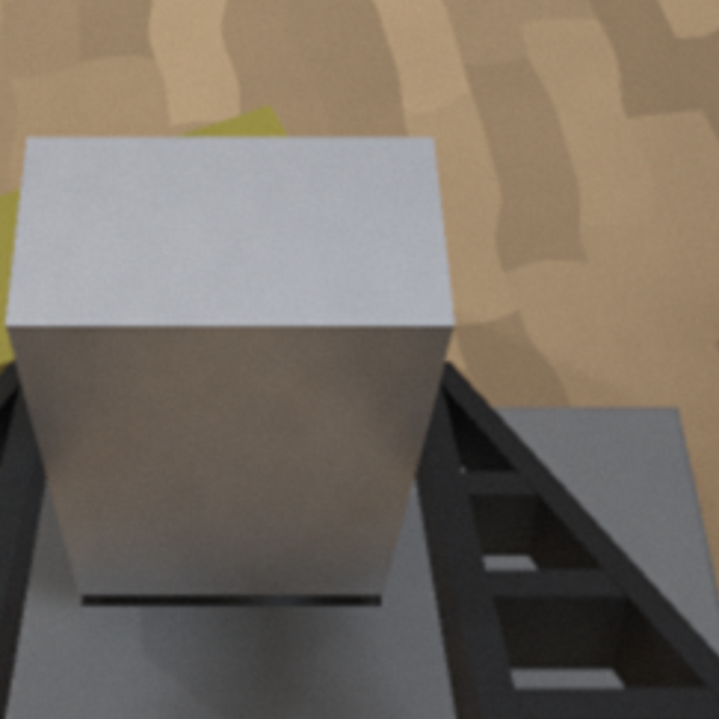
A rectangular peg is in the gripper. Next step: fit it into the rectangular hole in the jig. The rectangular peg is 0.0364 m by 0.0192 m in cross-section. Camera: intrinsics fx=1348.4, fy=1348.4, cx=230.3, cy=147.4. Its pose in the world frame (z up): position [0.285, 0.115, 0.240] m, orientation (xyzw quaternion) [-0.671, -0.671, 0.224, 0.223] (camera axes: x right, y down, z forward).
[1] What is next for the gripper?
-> It's lined up and straight, so guide it straight in.

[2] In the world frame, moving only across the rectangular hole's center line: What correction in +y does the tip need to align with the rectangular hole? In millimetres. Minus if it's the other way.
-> 0.0

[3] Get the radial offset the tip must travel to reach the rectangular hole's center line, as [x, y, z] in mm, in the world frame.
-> [-0.1, 0.0, 0.0]

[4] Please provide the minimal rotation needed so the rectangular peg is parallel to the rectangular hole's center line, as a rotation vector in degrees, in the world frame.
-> [0, 0, 0]

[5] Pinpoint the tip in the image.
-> (231, 516)

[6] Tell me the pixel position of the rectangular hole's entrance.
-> (231, 528)

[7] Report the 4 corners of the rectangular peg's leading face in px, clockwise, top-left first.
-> (89, 444), (373, 444), (383, 594), (78, 594)

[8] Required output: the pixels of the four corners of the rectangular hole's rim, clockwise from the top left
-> (90, 455), (372, 455), (382, 606), (80, 606)

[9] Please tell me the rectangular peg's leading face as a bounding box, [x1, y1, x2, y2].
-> [78, 444, 383, 594]

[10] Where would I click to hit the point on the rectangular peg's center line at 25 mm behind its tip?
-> (230, 429)

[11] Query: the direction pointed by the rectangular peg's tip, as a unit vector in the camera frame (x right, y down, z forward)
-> [0.00, 0.60, 0.80]

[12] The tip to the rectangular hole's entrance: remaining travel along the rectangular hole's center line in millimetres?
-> 4.1 mm

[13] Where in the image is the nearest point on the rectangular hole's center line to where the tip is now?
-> (231, 516)

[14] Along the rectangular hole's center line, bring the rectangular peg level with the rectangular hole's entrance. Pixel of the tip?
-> (231, 529)

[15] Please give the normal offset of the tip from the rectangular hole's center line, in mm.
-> 0.1
